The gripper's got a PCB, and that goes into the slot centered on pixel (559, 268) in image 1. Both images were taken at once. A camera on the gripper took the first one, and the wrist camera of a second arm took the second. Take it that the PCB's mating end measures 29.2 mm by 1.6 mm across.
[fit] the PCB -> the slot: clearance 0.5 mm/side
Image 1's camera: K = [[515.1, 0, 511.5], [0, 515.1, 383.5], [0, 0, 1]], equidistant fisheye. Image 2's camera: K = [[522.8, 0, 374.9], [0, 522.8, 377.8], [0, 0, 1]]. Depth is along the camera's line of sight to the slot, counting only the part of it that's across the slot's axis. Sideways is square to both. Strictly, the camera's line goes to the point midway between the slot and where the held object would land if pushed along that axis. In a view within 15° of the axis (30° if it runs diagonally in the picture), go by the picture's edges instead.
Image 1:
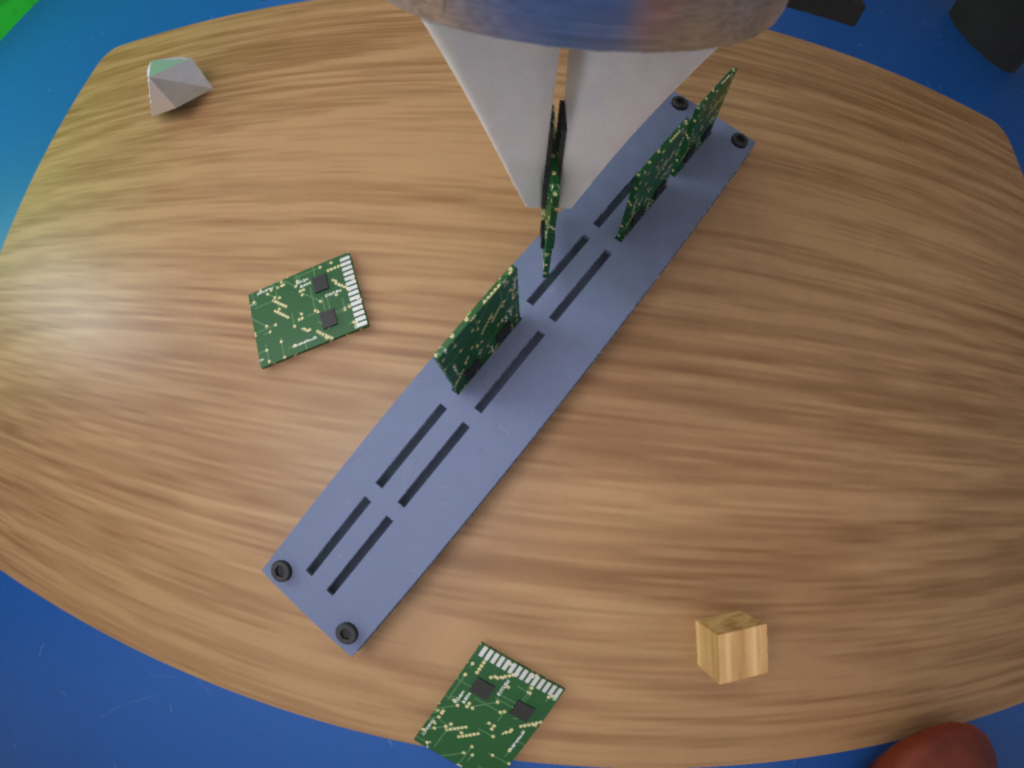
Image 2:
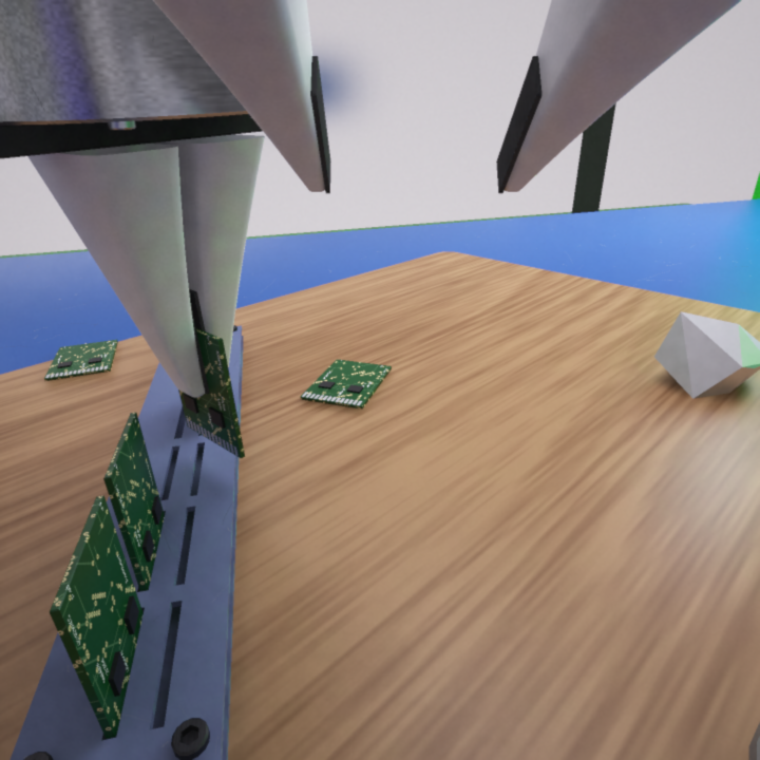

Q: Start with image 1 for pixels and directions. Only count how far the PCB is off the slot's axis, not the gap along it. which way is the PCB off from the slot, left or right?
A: left
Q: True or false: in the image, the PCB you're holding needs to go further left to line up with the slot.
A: False
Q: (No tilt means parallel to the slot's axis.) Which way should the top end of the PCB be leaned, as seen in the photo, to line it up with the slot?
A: Left
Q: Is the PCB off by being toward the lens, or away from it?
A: Away from the lens, 5.7 mm.
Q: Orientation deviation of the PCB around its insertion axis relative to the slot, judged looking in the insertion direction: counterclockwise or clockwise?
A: counterclockwise
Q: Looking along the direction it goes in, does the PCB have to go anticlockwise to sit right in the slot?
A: No
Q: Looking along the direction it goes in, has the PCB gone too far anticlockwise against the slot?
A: Yes
